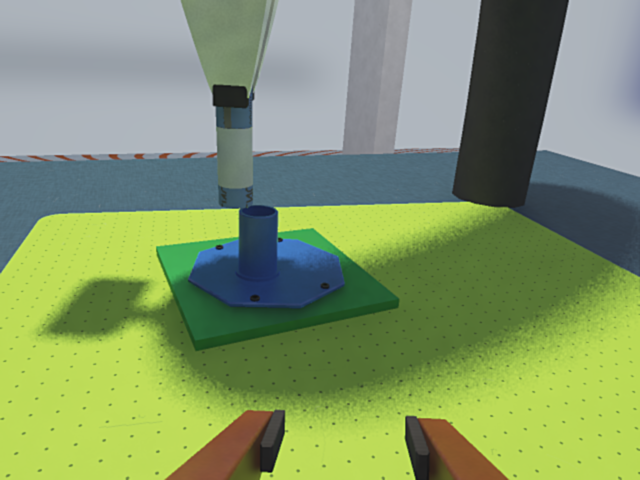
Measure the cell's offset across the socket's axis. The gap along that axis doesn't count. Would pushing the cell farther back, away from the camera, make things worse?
No
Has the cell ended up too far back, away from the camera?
No
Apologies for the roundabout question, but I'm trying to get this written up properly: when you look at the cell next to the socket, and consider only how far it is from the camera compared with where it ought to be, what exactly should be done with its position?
Move it farther from the camera
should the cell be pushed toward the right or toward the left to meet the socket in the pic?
toward the right
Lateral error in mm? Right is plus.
-12.5 mm
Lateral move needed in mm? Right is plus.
12.5 mm
